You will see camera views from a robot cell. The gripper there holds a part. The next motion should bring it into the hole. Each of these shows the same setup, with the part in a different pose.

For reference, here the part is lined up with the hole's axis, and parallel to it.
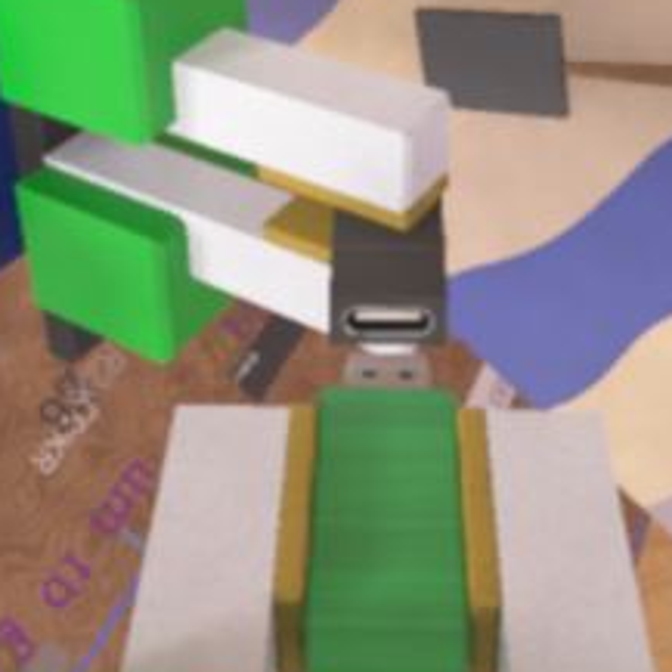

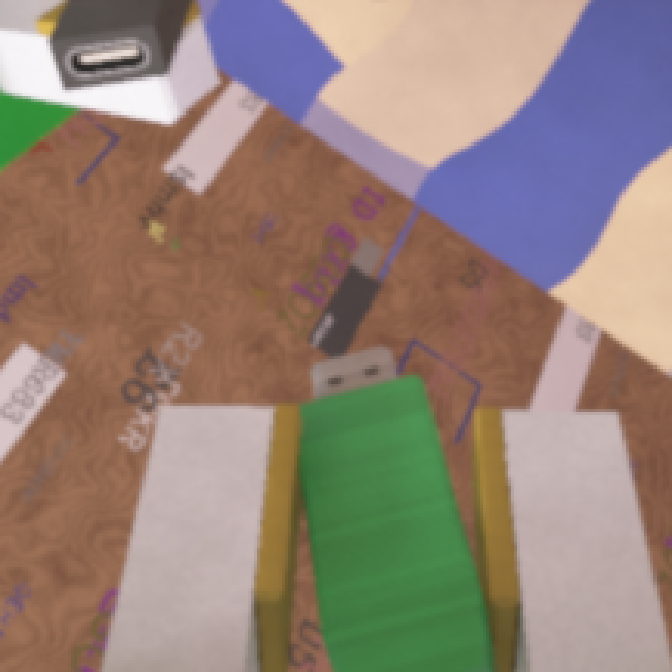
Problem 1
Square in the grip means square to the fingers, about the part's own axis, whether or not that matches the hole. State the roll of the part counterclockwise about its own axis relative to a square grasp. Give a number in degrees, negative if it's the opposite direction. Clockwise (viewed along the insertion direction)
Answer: 11

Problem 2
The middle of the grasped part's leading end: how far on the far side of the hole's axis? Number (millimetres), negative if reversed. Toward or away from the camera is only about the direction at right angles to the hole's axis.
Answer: 13.2

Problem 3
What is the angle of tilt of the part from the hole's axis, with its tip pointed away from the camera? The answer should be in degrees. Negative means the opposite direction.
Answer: 3

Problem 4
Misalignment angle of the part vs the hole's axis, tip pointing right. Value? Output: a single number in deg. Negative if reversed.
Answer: -9

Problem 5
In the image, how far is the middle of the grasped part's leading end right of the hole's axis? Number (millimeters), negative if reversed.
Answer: 31.7
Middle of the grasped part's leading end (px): (351, 362)
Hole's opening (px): (107, 58)

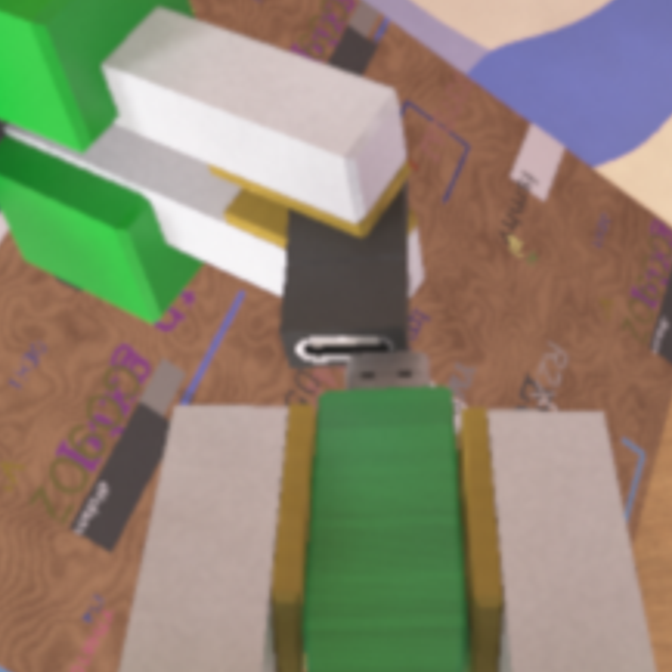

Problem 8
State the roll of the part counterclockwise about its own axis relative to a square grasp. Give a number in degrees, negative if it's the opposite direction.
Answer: 5

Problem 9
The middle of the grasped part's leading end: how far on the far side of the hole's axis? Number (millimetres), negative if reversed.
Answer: 1.3

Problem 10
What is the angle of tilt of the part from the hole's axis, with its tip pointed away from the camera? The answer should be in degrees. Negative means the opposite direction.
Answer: 16

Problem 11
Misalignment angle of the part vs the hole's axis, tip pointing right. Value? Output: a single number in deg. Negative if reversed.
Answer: 0

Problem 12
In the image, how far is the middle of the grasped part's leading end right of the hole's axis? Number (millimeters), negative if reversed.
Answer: 4.2
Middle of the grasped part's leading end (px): (387, 360)
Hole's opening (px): (345, 348)

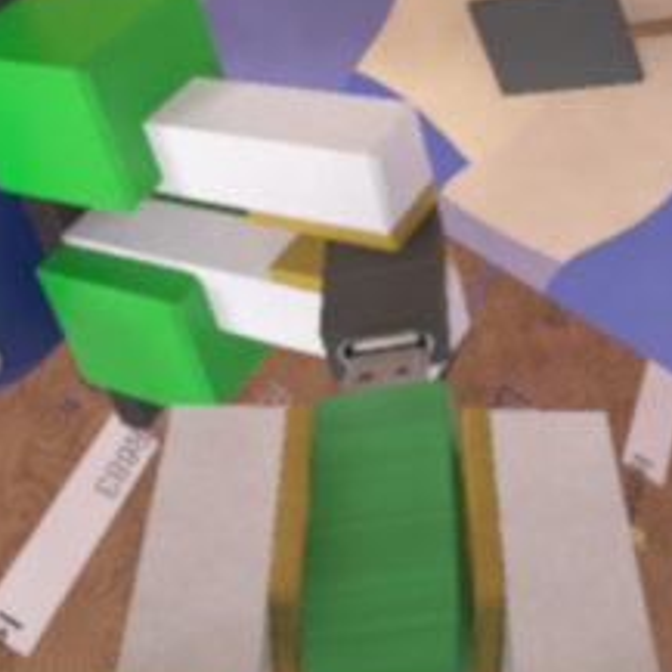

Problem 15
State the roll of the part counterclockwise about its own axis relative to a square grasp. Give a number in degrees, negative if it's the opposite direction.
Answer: 13

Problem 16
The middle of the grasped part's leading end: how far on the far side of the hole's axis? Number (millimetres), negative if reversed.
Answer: 0.2

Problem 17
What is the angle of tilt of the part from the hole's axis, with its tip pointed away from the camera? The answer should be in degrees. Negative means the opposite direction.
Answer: 0

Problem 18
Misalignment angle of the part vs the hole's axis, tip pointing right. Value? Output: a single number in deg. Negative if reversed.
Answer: 0

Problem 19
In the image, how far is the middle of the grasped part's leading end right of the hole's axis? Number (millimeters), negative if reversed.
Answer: 0.2
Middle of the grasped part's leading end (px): (387, 359)
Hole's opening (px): (385, 348)

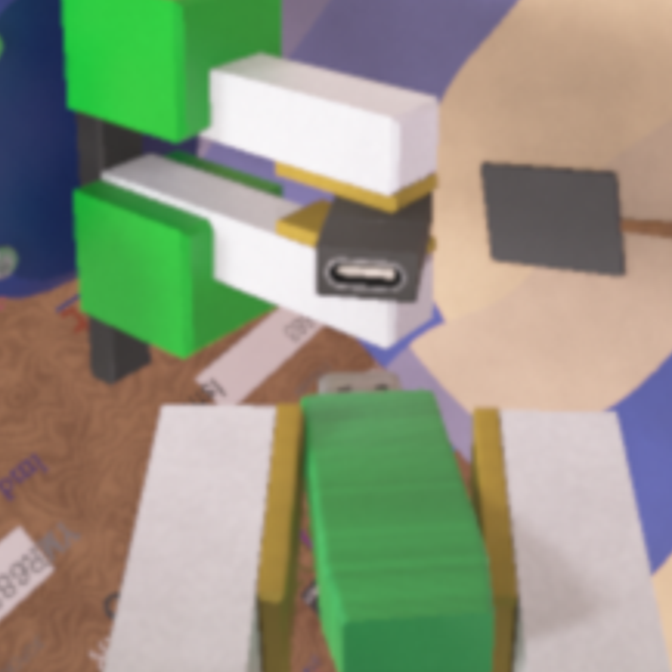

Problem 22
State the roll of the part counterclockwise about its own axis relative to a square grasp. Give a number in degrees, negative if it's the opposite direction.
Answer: -1

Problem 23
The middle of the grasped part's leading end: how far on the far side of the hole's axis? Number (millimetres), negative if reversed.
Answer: -0.6

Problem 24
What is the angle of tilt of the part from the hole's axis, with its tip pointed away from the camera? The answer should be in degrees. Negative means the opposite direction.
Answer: 5

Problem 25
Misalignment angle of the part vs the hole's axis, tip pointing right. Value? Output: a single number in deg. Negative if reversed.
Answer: -14

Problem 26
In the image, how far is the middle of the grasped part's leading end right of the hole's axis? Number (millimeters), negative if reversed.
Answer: 2.5
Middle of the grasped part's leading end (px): (359, 382)
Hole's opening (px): (365, 275)

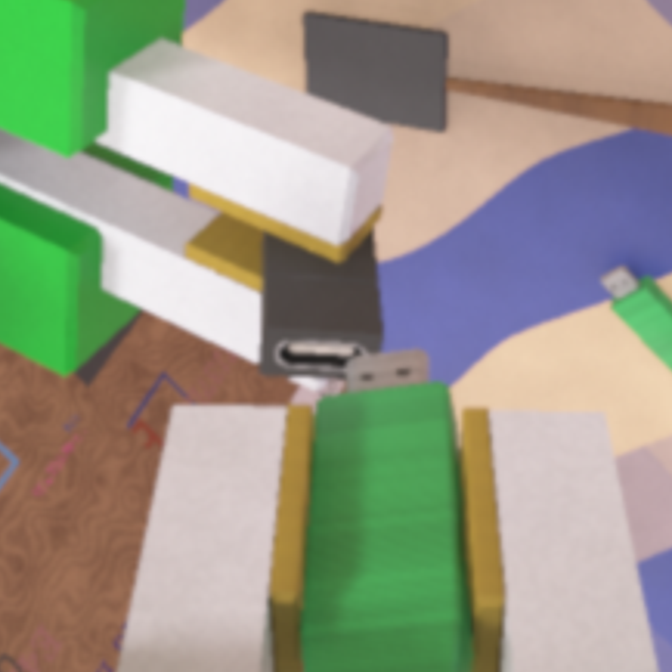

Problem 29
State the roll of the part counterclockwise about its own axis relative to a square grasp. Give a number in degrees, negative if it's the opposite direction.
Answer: 11

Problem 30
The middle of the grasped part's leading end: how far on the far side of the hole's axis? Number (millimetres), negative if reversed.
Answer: -2.2

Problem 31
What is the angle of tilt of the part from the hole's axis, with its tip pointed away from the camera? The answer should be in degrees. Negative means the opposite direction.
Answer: 1

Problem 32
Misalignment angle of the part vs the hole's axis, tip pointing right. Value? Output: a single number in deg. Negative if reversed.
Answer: 4

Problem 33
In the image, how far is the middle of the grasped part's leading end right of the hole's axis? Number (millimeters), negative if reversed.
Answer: 6.8
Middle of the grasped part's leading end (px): (387, 360)
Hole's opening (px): (320, 355)

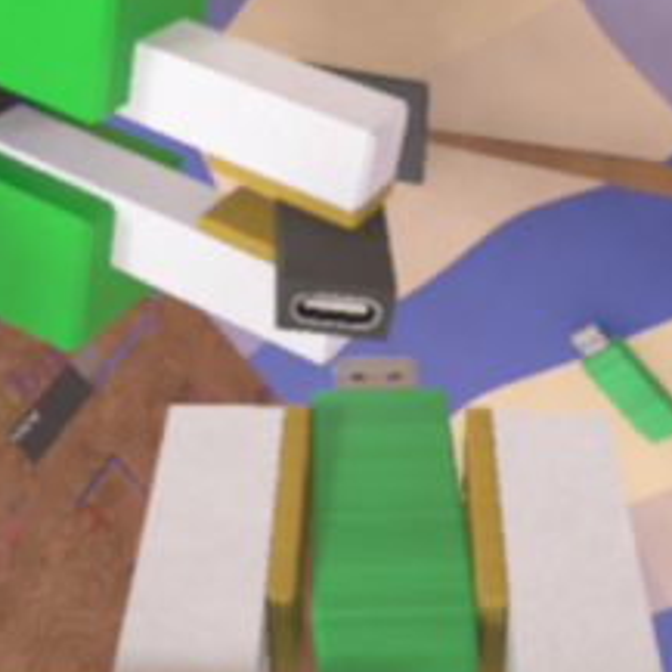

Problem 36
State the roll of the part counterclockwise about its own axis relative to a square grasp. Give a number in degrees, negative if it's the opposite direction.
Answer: 0

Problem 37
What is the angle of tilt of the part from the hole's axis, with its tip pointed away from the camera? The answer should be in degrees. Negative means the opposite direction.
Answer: -1

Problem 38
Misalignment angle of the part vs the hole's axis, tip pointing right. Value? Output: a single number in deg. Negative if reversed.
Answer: 2

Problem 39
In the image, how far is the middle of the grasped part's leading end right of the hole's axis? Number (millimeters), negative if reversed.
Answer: 3.5
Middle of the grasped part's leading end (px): (374, 364)
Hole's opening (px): (335, 310)

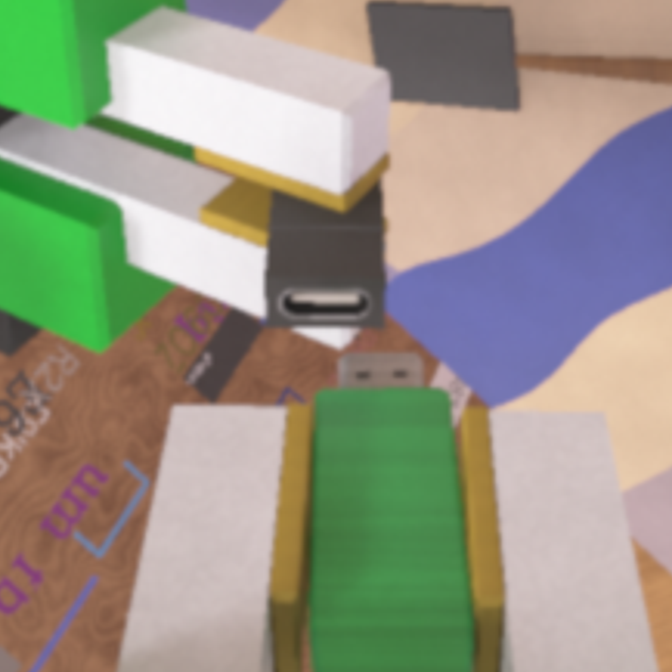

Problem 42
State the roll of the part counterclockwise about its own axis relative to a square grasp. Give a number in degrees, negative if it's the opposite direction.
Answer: 0

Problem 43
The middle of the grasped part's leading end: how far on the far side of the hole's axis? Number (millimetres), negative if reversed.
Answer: 3.7

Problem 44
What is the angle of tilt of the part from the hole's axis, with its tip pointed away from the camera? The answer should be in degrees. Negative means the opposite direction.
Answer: 0

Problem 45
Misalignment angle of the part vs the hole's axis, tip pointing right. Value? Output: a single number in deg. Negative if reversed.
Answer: 0

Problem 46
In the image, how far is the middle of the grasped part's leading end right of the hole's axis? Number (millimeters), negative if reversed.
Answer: 5.6
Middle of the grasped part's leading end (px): (380, 360)
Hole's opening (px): (325, 303)
